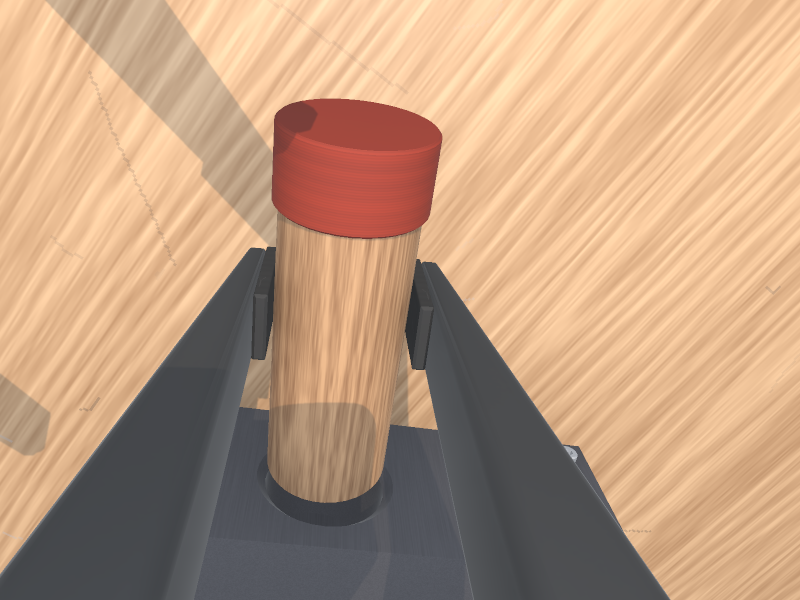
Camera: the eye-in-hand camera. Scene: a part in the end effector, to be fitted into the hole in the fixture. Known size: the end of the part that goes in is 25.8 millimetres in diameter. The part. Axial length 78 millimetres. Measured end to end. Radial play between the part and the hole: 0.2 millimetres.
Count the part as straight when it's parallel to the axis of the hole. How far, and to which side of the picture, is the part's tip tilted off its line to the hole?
3.3° to the right

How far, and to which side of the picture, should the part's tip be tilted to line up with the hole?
3.3° to the left

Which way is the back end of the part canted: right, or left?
It's canted left.

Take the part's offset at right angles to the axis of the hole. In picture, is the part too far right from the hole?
No

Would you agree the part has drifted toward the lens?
No

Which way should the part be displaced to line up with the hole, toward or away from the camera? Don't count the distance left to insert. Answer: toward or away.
toward

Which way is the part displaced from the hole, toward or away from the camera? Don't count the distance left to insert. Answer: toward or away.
away

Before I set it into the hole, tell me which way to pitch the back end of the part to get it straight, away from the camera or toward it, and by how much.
Away from the camera by 7.7°

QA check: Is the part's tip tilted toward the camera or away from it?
The tip is tilted 7.7° away from the camera.
